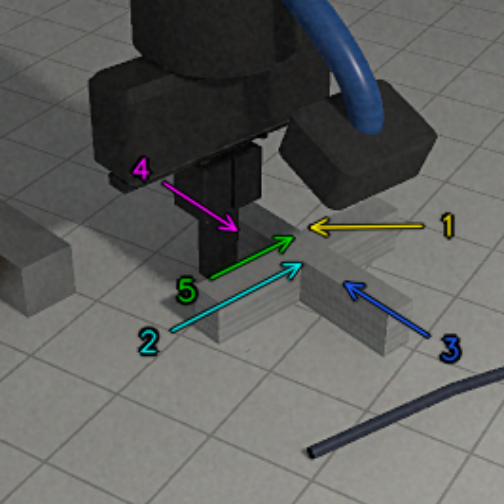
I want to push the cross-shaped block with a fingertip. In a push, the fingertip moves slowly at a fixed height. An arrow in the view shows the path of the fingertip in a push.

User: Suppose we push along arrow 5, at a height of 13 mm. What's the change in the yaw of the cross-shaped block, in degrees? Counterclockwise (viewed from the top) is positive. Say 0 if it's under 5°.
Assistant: -21
